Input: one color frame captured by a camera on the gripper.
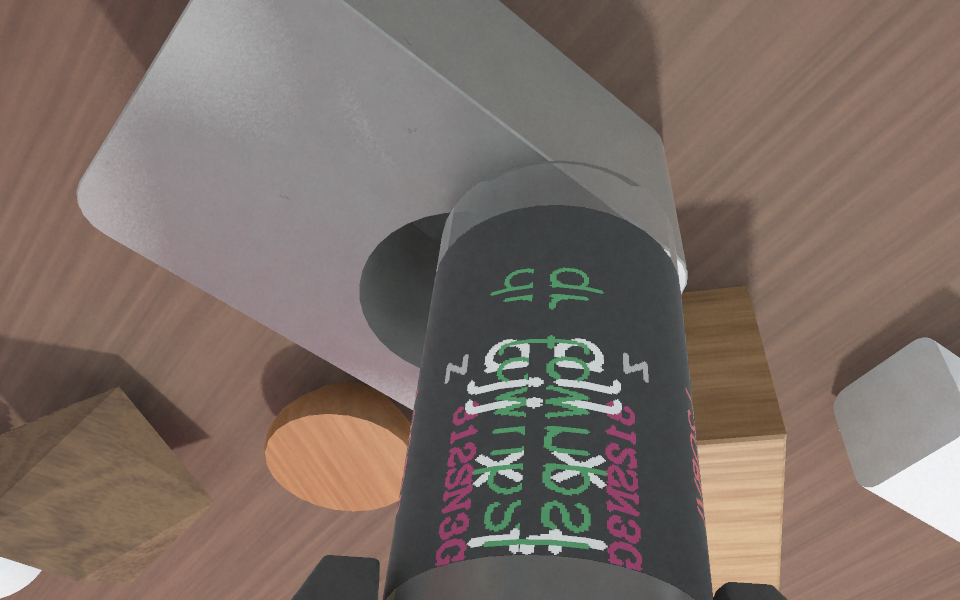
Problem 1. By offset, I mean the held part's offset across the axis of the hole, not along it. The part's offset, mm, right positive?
14 mm
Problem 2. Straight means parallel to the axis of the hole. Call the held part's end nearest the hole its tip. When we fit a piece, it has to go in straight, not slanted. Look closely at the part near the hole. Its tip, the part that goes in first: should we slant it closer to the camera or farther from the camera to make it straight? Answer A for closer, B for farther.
B
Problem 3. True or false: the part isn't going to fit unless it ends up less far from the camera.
False
